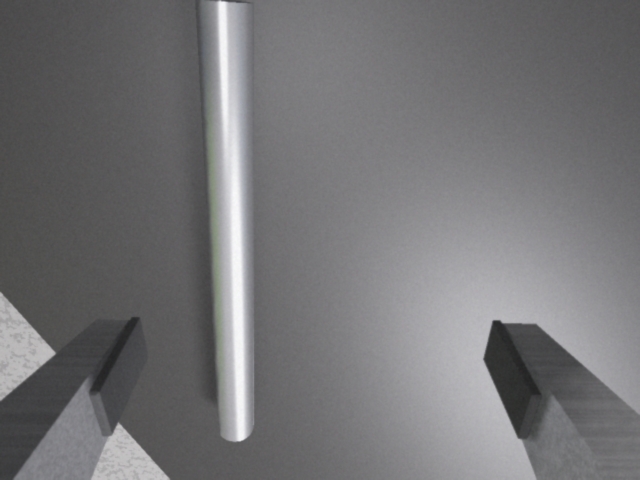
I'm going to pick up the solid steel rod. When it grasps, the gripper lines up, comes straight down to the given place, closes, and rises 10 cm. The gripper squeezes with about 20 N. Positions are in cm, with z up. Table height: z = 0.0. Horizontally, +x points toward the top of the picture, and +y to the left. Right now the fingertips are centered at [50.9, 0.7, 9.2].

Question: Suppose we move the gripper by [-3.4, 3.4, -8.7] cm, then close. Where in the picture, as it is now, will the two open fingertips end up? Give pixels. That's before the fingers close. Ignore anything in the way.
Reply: [147, 259] and [320, 261]

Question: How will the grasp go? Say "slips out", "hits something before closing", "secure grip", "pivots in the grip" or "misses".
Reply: secure grip
